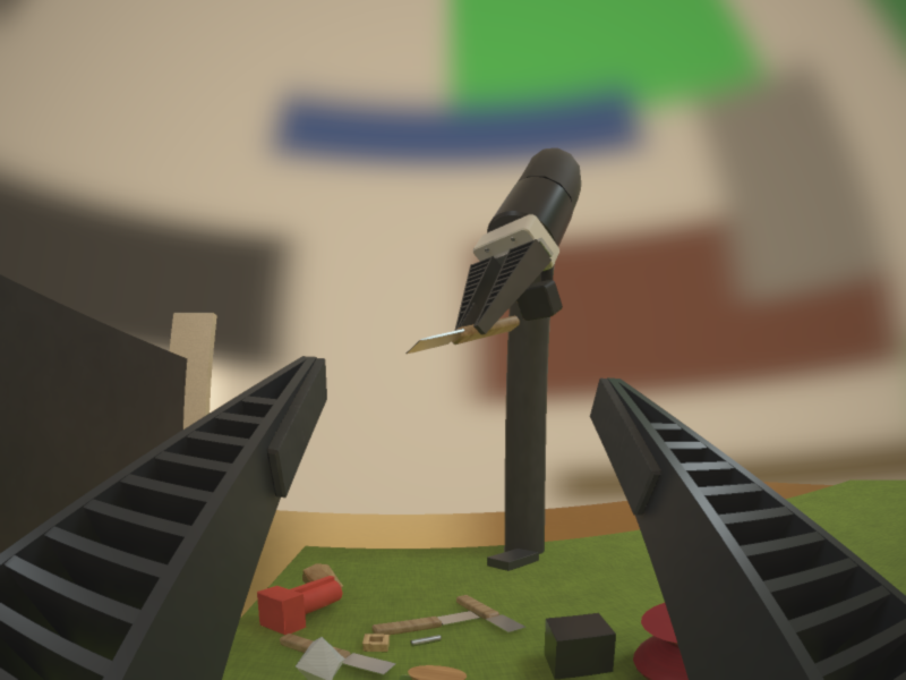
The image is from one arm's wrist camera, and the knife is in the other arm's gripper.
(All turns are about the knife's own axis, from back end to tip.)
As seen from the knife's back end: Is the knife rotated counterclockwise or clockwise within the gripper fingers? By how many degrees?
19° clockwise

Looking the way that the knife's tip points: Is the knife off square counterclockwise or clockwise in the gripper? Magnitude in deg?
19° clockwise
